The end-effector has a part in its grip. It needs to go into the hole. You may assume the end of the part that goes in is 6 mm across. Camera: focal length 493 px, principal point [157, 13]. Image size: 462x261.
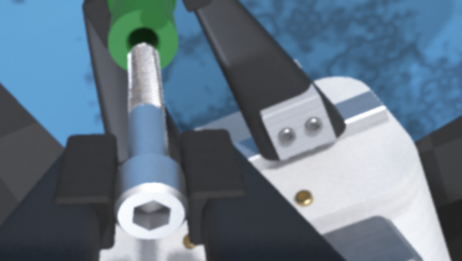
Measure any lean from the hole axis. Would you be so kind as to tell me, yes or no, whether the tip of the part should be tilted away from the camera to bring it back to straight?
Yes
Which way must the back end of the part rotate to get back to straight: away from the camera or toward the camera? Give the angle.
Toward the camera, 4.0°
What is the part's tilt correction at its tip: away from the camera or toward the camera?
The tip needs 4.0° away from the camera.
